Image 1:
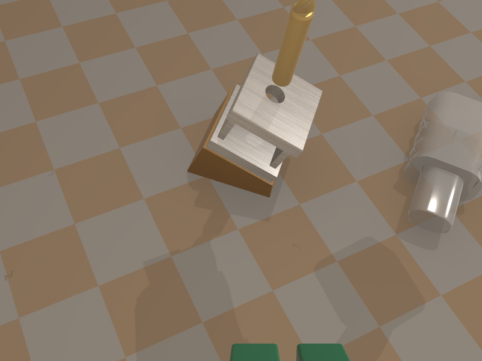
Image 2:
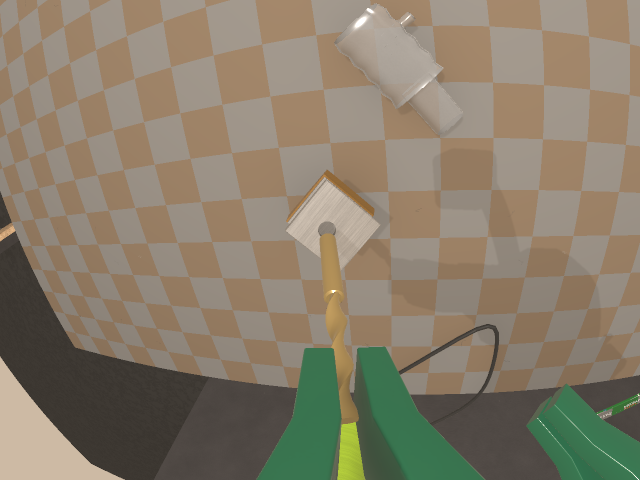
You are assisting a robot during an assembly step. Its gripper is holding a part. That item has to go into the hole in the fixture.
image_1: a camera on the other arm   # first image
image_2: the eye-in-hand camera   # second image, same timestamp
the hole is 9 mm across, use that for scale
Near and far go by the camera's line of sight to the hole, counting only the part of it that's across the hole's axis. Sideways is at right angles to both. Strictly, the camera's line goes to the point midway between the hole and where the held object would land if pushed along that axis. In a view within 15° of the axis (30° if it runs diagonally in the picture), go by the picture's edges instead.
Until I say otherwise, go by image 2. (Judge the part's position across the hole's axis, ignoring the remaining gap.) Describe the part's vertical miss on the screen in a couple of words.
Too far down
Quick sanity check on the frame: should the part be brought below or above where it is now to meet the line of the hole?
Above
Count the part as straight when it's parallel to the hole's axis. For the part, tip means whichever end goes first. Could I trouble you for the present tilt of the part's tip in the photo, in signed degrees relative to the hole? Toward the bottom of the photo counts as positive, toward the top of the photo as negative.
-19°
